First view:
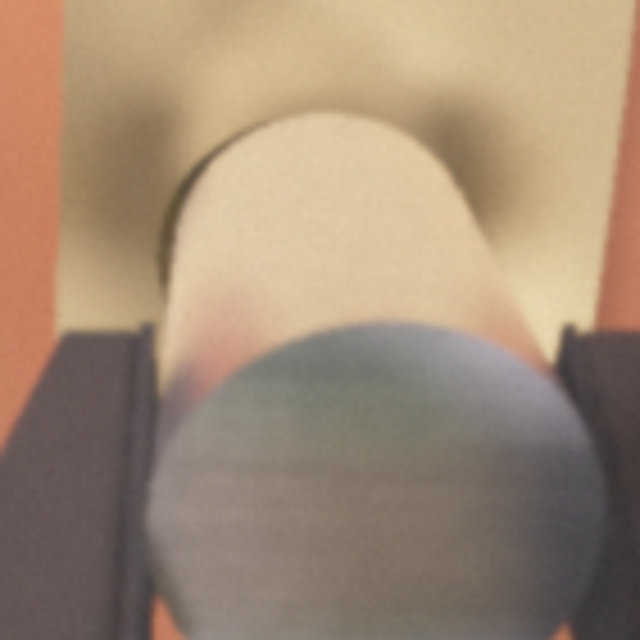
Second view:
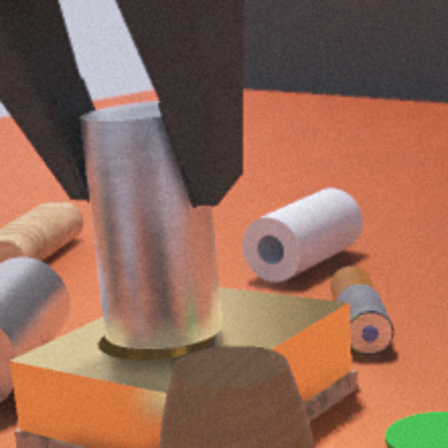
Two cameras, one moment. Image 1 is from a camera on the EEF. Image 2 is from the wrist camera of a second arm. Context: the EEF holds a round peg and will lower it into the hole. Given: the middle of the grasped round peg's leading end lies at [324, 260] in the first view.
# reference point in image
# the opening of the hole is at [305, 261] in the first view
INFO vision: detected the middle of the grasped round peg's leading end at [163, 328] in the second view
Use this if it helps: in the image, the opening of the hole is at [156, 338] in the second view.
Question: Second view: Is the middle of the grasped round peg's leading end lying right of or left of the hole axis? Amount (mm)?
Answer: right, 2.2 mm
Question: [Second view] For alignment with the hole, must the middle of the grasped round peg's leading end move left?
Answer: yes
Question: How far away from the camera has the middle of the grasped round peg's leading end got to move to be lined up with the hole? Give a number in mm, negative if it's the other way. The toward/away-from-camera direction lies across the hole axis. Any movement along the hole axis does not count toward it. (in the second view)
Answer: +0.2
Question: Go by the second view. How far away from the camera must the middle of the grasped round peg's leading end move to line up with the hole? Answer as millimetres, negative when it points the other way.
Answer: +0.2
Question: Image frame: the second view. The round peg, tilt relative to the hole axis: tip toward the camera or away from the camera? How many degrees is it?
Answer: 0 deg
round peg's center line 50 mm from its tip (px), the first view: [367, 477]
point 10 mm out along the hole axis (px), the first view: [310, 293]
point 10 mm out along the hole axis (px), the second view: [152, 304]
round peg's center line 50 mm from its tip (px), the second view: [145, 144]
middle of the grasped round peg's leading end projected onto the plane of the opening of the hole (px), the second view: [164, 338]
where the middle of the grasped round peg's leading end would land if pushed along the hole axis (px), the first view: [323, 251]
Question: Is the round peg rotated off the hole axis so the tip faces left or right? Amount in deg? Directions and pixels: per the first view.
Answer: 0 deg
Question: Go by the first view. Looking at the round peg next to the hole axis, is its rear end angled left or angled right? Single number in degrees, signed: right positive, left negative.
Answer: 0
